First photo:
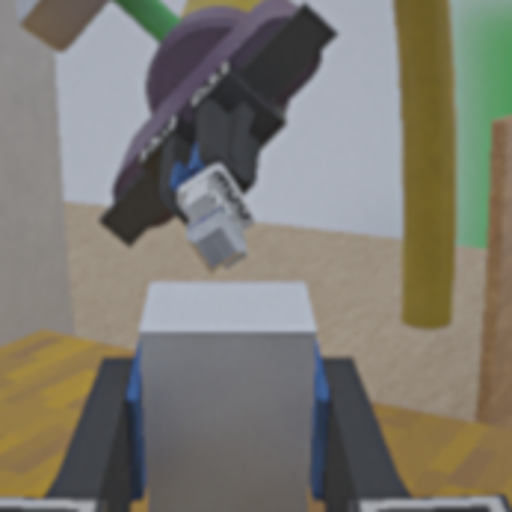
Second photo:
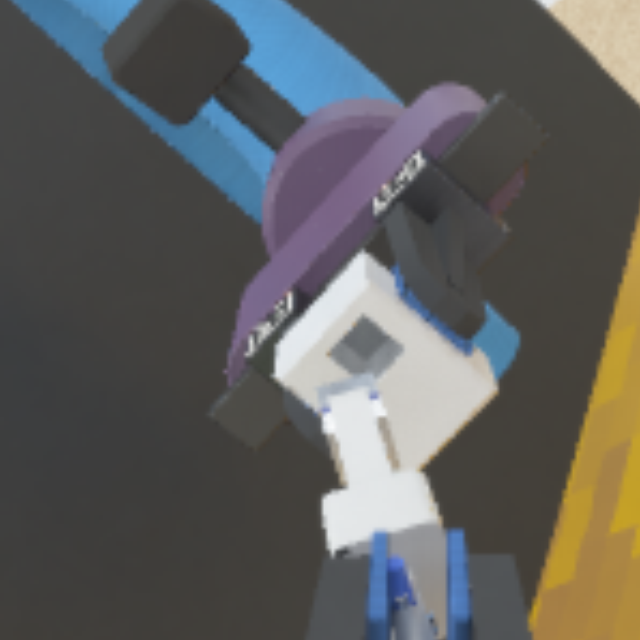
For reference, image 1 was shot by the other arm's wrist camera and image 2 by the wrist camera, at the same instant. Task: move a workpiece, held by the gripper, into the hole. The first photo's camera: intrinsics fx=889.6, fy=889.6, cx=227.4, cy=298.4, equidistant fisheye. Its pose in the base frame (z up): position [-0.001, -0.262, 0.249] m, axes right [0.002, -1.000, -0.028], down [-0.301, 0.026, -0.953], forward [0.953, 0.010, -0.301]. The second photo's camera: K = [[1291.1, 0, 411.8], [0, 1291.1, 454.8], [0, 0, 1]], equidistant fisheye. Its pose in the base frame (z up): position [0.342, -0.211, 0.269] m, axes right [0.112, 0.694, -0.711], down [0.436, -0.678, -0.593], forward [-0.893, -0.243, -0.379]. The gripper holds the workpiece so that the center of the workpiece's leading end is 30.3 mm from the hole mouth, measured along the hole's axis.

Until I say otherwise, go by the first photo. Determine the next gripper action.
Tilt the workpiece's back end 6.1 deg closer to the camera, pivoting on its leading end. Roll it 33.4 deg counterclockwise, as seen from its back end. Shift the workpiece 4.5 mm farther from the camera. Then slide it straight in.
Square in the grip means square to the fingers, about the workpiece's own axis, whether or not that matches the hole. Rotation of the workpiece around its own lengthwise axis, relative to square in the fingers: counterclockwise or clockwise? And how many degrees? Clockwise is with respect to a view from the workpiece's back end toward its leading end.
13.3 deg counterclockwise
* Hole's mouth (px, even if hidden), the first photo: (214, 332)
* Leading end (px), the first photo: (216, 247)
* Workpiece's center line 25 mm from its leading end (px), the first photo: (215, 223)
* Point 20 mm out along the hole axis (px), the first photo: (215, 288)
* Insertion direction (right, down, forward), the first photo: [0.00, 0.37, -0.93]
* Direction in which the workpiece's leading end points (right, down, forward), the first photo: [0.02, 0.27, -0.96]
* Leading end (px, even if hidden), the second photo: (349, 397)
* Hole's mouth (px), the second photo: (366, 352)
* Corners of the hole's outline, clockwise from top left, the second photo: (364, 314), (406, 349), (368, 389), (326, 354)
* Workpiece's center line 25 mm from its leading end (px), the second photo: (369, 473)
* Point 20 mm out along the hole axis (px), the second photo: (370, 392)
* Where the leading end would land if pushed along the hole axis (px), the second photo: (346, 336)
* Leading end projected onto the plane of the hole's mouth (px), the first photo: (214, 306)
